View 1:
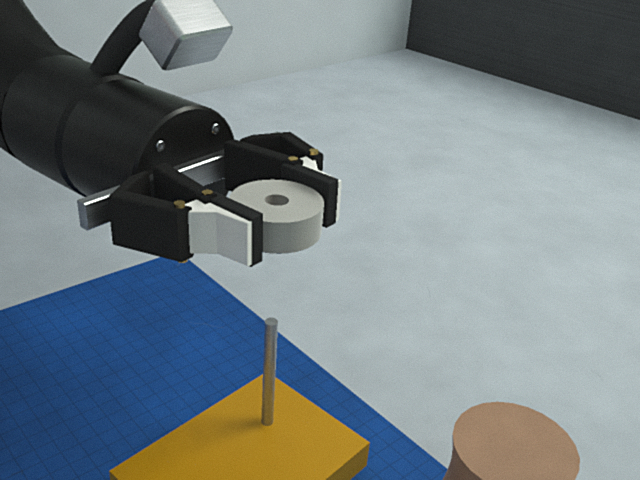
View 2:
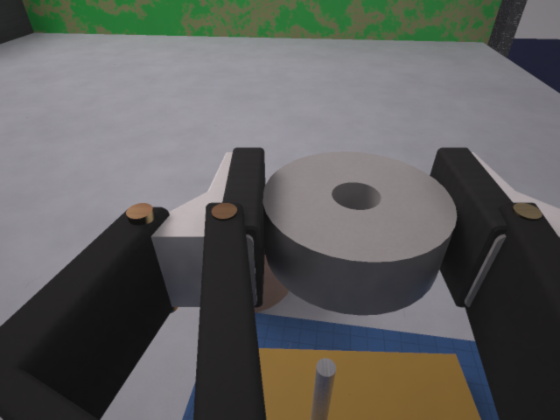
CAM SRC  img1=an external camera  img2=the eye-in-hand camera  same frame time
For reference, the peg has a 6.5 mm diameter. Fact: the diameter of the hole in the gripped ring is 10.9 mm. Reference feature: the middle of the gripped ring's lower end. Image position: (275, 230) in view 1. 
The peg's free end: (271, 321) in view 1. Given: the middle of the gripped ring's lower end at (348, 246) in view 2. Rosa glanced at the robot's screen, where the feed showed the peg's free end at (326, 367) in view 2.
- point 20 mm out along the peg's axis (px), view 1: (272, 287)
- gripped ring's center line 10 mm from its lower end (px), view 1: (276, 210)
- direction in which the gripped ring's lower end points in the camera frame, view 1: [-0.07, 0.87, 0.50]
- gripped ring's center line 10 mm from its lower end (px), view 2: (353, 214)
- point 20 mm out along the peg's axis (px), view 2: (331, 331)
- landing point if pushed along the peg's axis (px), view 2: (330, 362)
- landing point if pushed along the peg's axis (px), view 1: (271, 324)

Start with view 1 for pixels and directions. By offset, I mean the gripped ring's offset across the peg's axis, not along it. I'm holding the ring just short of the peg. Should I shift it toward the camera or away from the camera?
I should shift it away from the camera.

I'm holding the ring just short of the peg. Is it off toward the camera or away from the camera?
It's off toward the camera.
